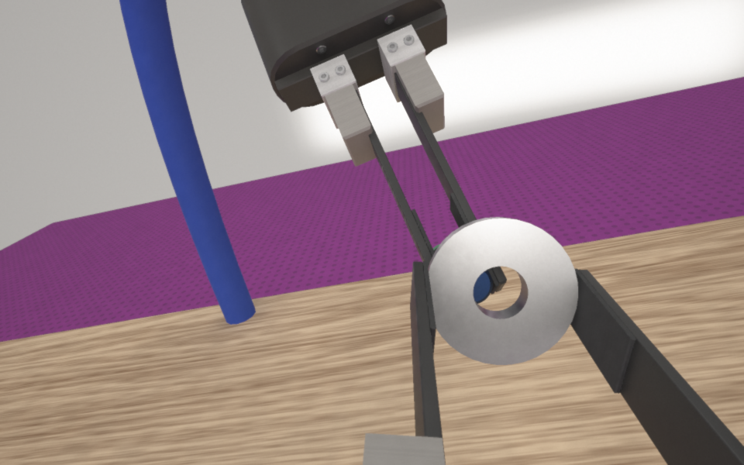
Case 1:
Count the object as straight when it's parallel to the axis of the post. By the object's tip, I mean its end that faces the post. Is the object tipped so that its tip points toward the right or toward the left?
Its tip points toward the right.
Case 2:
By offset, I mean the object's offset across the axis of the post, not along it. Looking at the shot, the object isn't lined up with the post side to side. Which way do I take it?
Left
